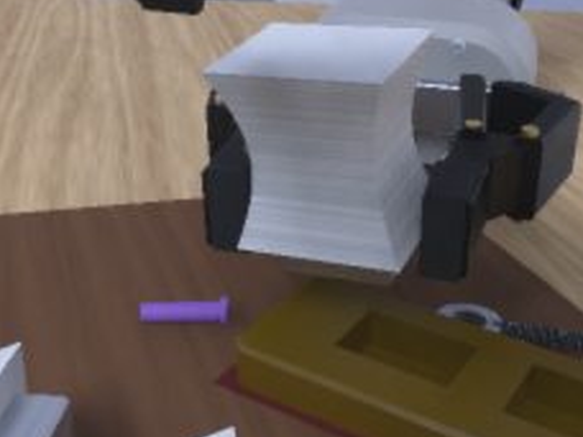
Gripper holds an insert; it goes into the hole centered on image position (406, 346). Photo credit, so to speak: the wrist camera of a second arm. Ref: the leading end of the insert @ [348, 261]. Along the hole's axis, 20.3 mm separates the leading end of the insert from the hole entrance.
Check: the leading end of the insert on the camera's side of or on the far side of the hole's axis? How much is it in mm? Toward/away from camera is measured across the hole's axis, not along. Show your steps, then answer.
Tip at [348, 261], hole at [406, 346]
Gap along the axis ≈ 20.3 mm
Pushed straight in, it lands at [347, 326]
Its miss has a component of 17.9 px away from the camera
Scale that way ≈ 2.22 px/mm
Offset = 17.9 / 2.22 = 8.1 mm
Answer: 8.1 mm to the far side

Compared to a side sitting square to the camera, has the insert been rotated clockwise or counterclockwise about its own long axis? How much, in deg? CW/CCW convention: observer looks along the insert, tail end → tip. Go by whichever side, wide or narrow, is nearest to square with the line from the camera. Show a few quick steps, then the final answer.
Across its tip, its midline runs from [299, 254] to [400, 269]
Square to the camera, that would run from [293, 268] to [403, 254]
So it's rolled about 27° clockwise
Answer: 27° clockwise

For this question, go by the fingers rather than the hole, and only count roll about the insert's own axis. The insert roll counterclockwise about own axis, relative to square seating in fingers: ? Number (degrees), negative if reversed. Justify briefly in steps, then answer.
Across its tip, its midline runs from [299, 254] to [400, 269]
Square in the fingers, that would run from [295, 259] to [402, 264]
So it's rolled about 9° clockwise
Answer: -9

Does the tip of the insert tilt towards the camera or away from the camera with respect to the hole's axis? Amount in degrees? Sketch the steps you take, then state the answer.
Tip at [348, 261]
50 mm back along its center line: [324, 77]
If it were straight, that would be at [350, 73]
The difference has a component of 3.6 px towards the camera
At about 1.41 px/mm, that's 3.6 / 1.41 = 2.6 mm
Its tail end leans asin(2.6 / 50) = 3° that way, so its tip points away from the camera
Answer: 3° away

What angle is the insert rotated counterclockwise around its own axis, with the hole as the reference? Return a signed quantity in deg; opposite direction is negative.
8

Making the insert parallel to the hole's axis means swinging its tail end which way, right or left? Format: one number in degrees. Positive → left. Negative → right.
-7

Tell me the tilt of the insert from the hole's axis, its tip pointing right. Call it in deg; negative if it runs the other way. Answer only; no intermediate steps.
7

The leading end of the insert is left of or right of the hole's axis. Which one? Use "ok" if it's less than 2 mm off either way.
Left

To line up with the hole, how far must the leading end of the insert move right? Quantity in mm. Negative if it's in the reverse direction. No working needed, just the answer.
15.7
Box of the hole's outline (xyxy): [333, 309, 479, 387]
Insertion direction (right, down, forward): [-0.03, 0.88, 0.48]
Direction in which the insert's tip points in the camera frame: [0.09, 0.85, 0.52]
